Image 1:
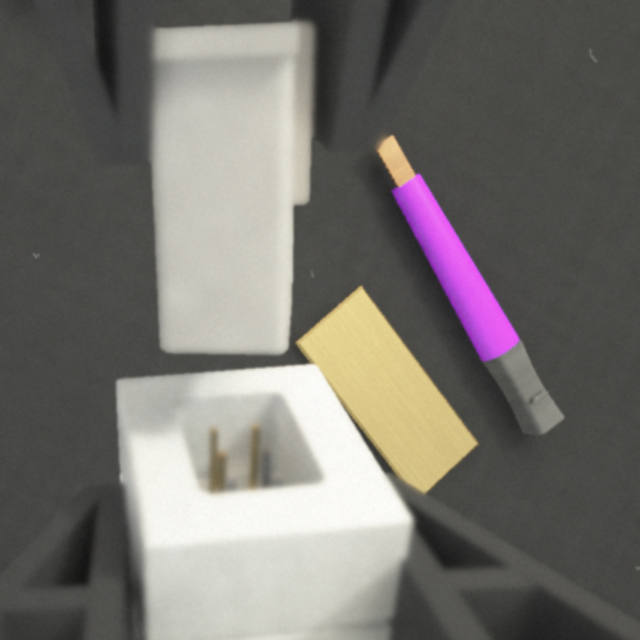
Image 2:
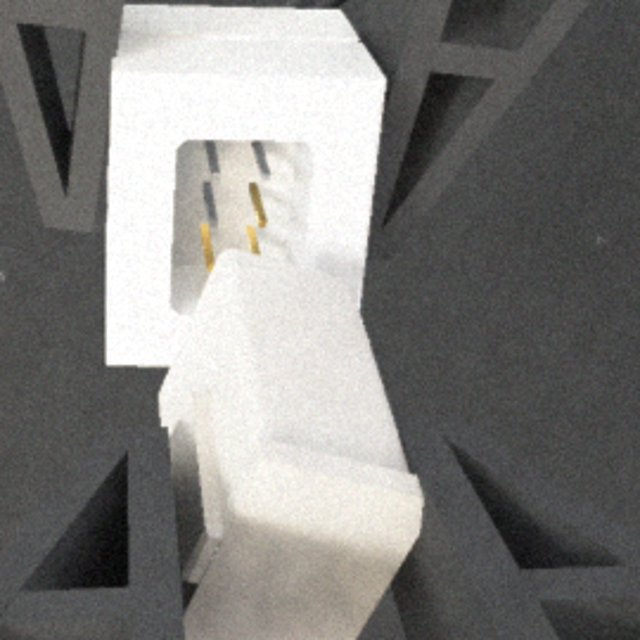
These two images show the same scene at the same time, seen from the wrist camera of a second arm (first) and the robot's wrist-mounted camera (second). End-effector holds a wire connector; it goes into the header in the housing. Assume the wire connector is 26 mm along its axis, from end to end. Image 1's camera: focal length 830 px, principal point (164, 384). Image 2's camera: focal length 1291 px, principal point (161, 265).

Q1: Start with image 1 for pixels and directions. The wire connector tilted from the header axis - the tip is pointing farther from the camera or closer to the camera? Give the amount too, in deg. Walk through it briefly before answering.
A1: If it were straight, the wire connector would be seen about 64° from end-on
It's seen about 71° from end-on
Its rear end leans 71 - 64 = 7° farther from the camera, so its tip points closer to the camera
Final answer: closer, 7°
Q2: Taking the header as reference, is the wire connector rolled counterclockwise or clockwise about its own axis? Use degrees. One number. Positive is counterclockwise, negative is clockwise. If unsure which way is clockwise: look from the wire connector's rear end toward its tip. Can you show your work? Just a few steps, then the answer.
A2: Across its tip, its midline runs from (172, 323) to (289, 325)
Matched to the header, that would run from (172, 329) to (287, 319)
So it's rolled about 17° clockwise
Final answer: -17
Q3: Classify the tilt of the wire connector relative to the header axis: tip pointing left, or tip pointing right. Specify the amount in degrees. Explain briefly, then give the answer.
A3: Tip at (230, 324)
20 mm back along its center line: (227, 98)
If it were straight, that would be at (237, 102)
The difference has a component of 10.2 px left
At about 12.15 px/mm, that's 10.2 / 12.15 = 0.8 mm
Its rear end leans asin(0.8 / 20) = 2° that way, so its tip points right
Final answer: right, 2°
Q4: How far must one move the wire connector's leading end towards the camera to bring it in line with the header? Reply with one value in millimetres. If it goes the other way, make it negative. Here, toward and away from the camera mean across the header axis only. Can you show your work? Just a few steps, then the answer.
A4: Image 1: tip at (230, 324), header at (244, 438)
Image 2: tip at (252, 341), header at (239, 230)
Let g be the gap along the axis, d the offset away from image 1's camera, and s the offset to the right in image 1
s ≈ -1.8 mm
In image 1 it looks 10.5 mm out along the axis: 0.83 g + 0.55 d + 0.01 s = 10.5
In image 2 it looks 8.8 mm out along the axis: 0.41 g + 0.8 d - 0.44 s = 8.8
Solving: g = 9.1 mm, d = 5.3 mm
Final answer: 5.3
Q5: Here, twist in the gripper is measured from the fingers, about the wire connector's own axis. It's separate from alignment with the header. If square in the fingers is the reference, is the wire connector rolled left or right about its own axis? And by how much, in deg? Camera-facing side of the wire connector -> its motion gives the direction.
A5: left, 21°
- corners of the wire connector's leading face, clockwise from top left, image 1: (184, 298), (291, 299), (287, 356), (158, 353)
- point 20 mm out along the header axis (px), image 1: (254, 232)
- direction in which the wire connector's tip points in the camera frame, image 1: [0.04, 0.92, 0.39]
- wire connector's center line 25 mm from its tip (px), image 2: (295, 574)
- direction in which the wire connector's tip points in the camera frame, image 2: [-0.05, -0.53, 0.85]
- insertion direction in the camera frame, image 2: [-0.04, -0.43, 0.90]
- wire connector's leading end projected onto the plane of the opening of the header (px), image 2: (241, 290)
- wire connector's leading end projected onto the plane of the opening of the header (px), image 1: (227, 407)
